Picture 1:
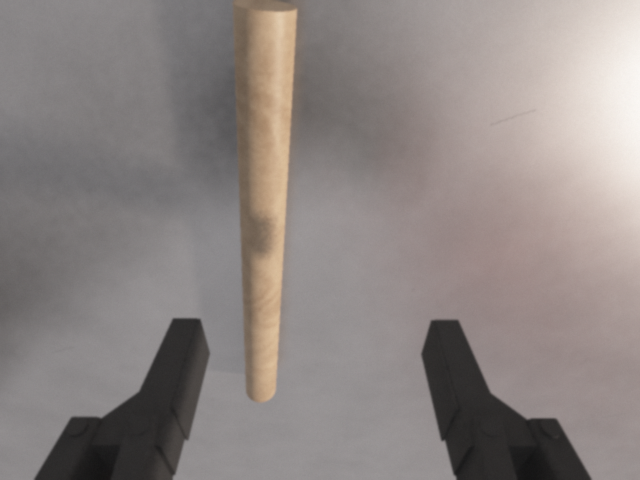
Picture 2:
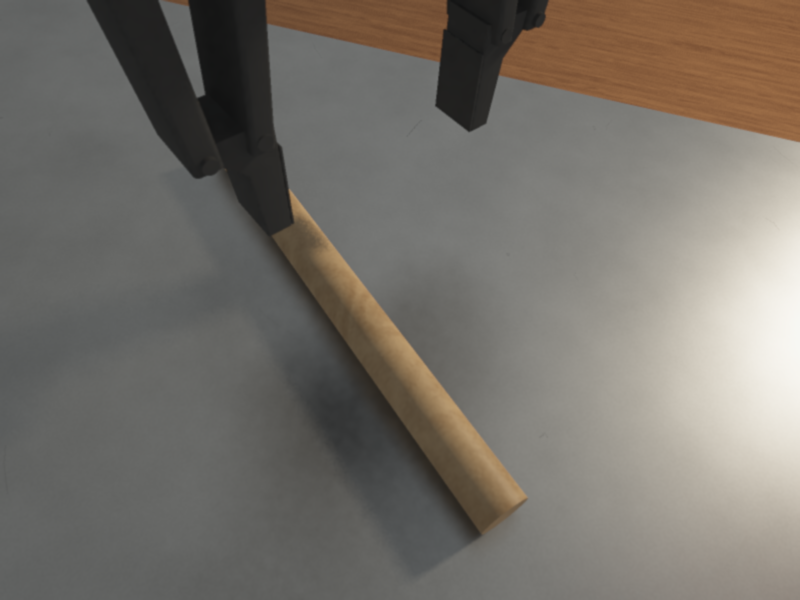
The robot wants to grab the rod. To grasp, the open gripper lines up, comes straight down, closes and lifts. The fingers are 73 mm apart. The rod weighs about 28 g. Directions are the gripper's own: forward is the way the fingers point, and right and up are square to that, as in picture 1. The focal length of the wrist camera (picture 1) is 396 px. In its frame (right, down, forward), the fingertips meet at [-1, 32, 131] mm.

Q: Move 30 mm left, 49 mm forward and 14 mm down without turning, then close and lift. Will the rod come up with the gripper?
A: Yes

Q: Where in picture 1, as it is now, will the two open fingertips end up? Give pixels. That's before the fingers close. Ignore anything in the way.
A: [167, 266] and [330, 267]
